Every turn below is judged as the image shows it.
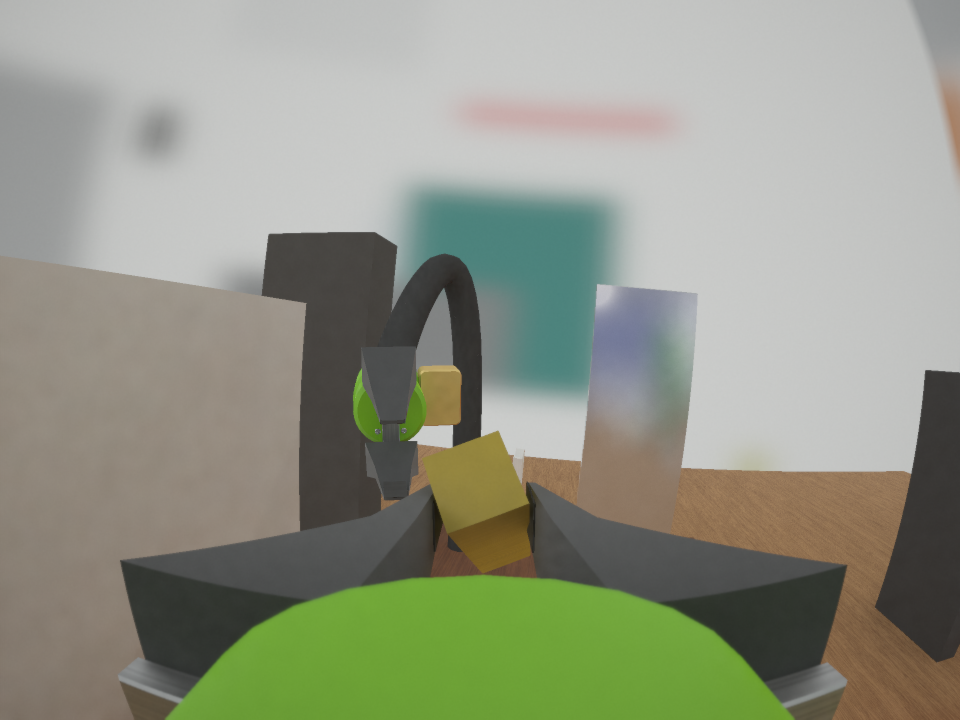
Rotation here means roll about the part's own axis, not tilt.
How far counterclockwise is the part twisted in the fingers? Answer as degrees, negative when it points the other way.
20
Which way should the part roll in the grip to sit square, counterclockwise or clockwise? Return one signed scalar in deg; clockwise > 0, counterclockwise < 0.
20
